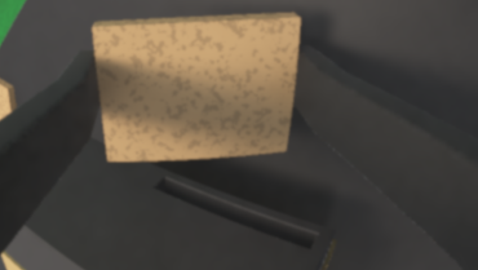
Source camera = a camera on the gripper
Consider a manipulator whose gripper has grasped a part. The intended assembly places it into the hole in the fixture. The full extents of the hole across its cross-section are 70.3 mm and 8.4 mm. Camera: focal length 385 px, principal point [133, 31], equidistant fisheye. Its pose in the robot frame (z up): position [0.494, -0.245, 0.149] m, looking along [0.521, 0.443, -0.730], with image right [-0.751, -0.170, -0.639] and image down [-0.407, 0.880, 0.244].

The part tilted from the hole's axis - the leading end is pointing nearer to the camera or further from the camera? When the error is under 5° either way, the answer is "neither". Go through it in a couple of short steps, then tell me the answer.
If it were straight, the part would be seen about 55° from end-on
It's seen about 53° from end-on
Its tail end leans 55 - 53 = 2° nearer to the camera, so its leading end points further from the camera
Final answer: neither
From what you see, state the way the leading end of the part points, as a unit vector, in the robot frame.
[-0.28, 0.96, -0.04]
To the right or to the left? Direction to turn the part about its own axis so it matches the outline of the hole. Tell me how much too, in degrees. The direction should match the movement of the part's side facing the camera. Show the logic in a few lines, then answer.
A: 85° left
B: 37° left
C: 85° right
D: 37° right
Across its leading end, its midline runs from [108, 156] to [283, 147]
Matched to the hole, that would run from [129, 128] to [281, 181]
So it's rolled about 37° to the right
Final answer: B
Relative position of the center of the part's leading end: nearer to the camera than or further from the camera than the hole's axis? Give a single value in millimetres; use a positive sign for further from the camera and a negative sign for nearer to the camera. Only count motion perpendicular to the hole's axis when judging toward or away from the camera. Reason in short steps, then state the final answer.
Leading end at [197, 154], hole at [231, 211]
Gap along the axis ≈ 22.6 mm
Pushed straight in, it lands at [195, 198]
Its miss has a component of 11.4 px further from the camera
Scale that way ≈ 1.63 px/mm
Offset = 11.4 / 1.63 = 7.0 mm
Final answer: 7.0
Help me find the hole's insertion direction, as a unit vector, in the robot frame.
[-0.28, 0.96, 0.00]
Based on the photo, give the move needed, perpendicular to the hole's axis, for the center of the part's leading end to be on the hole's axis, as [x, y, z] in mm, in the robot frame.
[-15.9, -4.6, -0.4]
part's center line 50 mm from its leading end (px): [198, 28]
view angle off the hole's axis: 47°
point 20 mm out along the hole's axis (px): [236, 172]
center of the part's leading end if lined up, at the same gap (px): [237, 166]
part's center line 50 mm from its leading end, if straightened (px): [200, 27]
